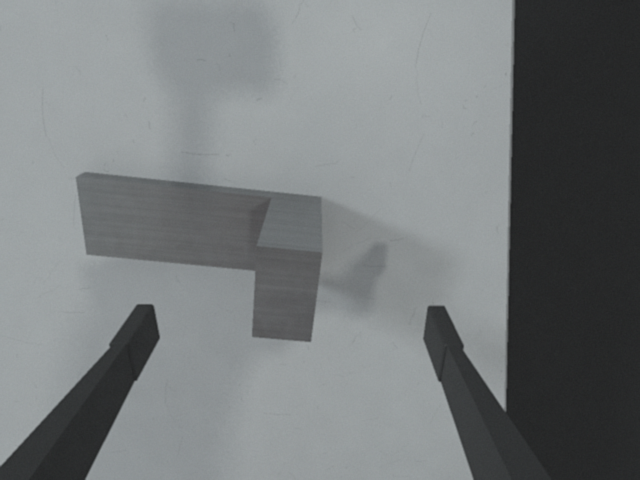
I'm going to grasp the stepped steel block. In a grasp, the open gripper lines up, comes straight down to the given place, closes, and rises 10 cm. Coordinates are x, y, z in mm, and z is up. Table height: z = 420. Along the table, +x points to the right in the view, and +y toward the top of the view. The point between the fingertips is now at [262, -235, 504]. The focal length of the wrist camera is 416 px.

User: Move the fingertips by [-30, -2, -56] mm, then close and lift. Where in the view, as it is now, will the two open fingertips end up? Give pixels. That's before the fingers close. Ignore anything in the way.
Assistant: [139, 261] and [343, 262]

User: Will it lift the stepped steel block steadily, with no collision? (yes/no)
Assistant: yes

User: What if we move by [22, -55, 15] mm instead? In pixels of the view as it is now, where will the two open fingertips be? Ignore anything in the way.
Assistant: [218, 448] and [470, 449]

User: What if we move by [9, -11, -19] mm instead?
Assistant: [195, 314] and [431, 315]

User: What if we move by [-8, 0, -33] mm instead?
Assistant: [165, 280] and [392, 281]

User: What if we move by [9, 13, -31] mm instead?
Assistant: [197, 257] and [432, 258]

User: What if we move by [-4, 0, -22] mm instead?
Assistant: [165, 292] and [404, 293]

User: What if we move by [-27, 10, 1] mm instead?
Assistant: [82, 301] and [358, 303]

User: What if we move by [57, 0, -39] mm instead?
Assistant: [302, 273] and [522, 274]
